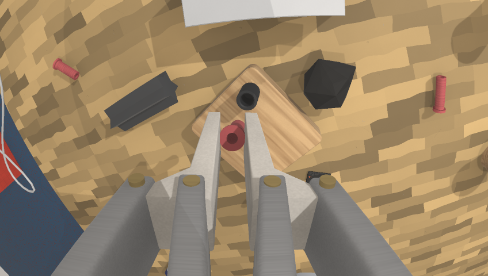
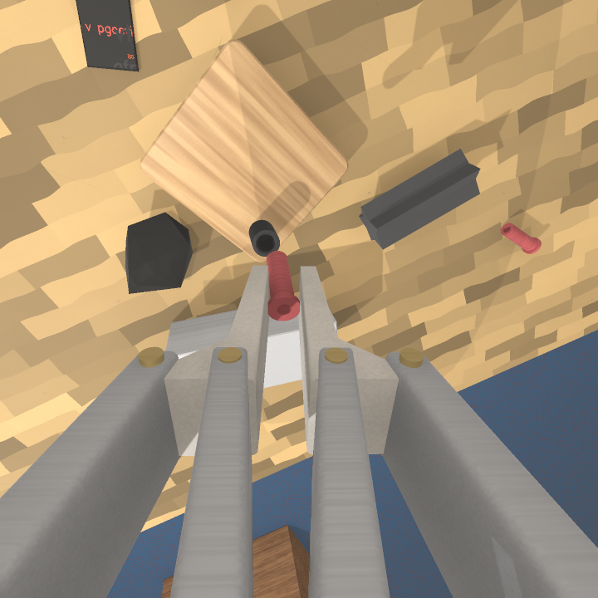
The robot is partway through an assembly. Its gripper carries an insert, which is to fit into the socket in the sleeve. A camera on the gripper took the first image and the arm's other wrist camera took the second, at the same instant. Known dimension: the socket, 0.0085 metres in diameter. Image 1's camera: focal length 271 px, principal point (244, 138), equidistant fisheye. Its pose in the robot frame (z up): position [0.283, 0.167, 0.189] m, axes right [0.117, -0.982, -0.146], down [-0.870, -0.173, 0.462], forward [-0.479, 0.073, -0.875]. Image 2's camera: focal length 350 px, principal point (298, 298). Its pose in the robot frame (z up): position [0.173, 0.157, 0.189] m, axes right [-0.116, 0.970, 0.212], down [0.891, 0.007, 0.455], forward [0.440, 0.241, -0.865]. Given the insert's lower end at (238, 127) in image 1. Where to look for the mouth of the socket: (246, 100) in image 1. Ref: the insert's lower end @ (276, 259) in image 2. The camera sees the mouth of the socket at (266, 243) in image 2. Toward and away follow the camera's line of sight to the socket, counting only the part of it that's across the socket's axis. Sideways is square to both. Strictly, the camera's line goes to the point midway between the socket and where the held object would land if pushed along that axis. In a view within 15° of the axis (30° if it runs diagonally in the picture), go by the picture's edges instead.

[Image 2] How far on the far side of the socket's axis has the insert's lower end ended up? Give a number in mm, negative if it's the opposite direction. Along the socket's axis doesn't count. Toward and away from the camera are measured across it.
-3.6
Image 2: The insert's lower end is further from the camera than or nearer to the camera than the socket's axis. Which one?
Nearer
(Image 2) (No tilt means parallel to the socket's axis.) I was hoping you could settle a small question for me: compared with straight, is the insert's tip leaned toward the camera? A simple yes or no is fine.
Yes
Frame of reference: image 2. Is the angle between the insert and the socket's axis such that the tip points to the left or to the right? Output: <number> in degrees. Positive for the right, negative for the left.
9.3
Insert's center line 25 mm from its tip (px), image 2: (283, 304)
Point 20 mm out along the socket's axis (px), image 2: (272, 258)
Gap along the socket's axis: 31.2 mm
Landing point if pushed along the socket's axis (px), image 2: (266, 235)
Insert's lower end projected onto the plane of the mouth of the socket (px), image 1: (246, 106)
